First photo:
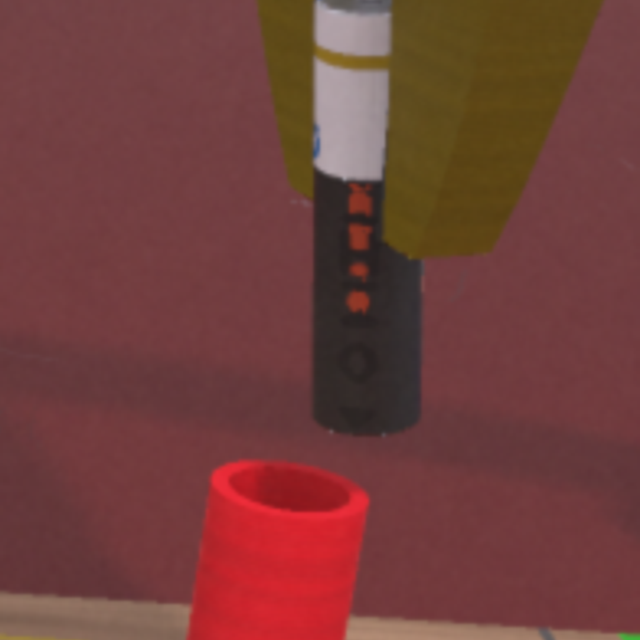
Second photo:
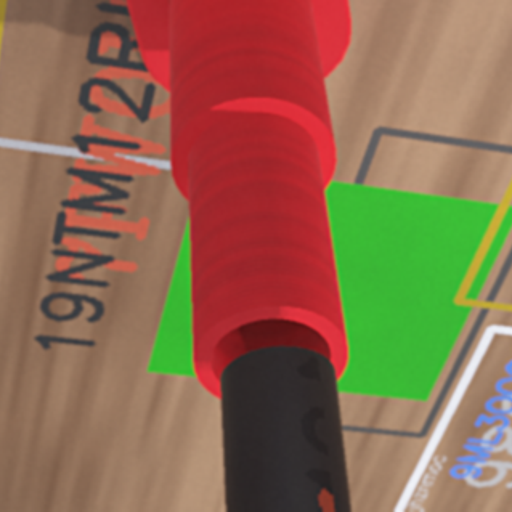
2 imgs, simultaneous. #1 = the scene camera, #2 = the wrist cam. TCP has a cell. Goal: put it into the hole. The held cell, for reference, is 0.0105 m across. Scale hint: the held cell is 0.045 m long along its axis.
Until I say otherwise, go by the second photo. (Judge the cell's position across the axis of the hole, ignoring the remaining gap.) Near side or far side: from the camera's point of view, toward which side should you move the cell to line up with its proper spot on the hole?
Far side
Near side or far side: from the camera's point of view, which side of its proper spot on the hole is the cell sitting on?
Near side
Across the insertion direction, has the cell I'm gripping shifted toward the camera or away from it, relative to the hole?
It has shifted toward the camera.
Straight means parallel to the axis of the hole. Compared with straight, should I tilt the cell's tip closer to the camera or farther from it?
Farther from the camera.
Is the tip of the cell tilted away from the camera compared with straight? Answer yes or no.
no
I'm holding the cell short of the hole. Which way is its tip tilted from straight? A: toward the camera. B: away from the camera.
A
